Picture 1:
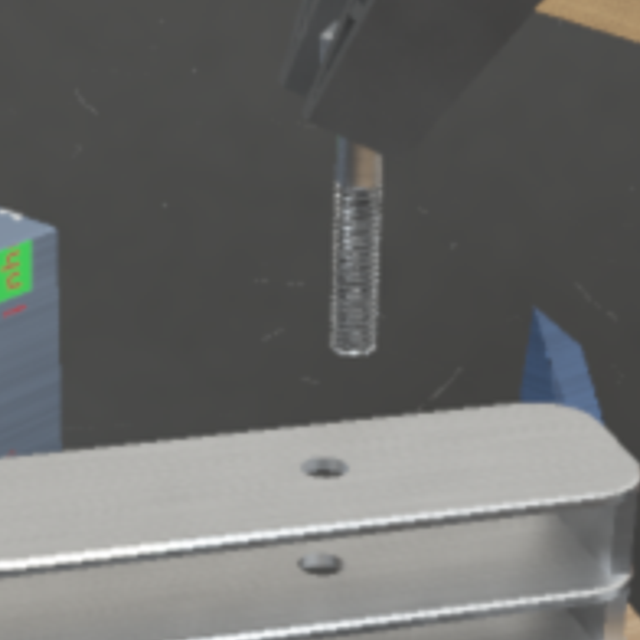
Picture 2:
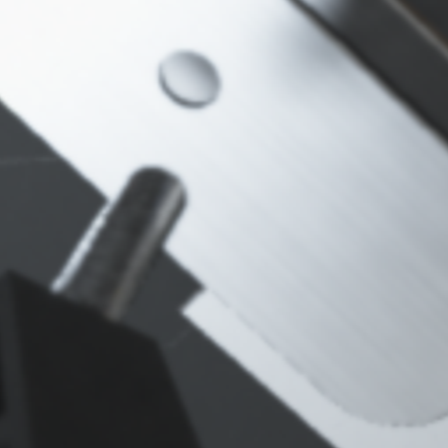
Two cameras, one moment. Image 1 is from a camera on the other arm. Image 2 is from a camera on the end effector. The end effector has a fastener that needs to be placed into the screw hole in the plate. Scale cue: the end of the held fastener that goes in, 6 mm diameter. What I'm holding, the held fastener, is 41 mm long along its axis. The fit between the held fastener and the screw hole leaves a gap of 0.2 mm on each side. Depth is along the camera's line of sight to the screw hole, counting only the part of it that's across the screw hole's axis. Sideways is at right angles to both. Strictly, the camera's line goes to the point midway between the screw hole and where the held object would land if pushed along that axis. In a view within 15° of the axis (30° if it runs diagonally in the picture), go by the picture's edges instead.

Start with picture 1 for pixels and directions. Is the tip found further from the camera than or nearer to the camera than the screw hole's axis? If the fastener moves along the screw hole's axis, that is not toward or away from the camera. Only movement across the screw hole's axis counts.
Further
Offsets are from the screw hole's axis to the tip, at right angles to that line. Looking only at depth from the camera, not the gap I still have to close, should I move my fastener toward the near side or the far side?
Toward the near side.
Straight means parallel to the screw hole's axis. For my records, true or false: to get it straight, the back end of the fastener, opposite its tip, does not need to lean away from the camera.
True
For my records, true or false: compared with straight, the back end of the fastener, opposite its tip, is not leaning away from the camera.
False
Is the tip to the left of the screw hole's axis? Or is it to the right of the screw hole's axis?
Right
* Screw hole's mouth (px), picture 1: (324, 467)
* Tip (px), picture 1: (353, 347)
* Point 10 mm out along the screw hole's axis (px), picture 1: (326, 398)
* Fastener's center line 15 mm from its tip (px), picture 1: (356, 236)
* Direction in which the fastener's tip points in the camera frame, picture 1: [-0.02, 0.89, 0.46]
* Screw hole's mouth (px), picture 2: (189, 79)
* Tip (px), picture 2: (157, 192)
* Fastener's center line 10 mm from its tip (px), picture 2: (121, 249)
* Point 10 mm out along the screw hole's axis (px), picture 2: (155, 128)
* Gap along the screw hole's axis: 16.9 mm
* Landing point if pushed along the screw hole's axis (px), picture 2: (213, 105)
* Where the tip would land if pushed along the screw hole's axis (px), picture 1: (348, 465)
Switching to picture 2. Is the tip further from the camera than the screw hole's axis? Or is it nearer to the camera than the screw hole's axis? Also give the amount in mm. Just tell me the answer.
0.9 mm further
